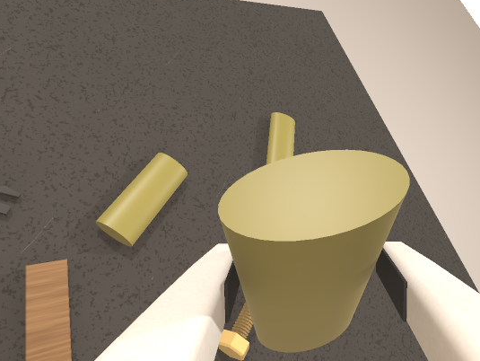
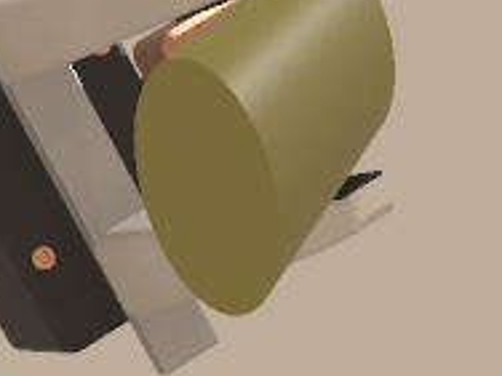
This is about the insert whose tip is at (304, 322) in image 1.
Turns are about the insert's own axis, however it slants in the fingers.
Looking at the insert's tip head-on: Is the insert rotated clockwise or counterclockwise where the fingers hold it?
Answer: clockwise
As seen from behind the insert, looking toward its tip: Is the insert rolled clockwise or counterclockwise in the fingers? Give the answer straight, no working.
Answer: counterclockwise
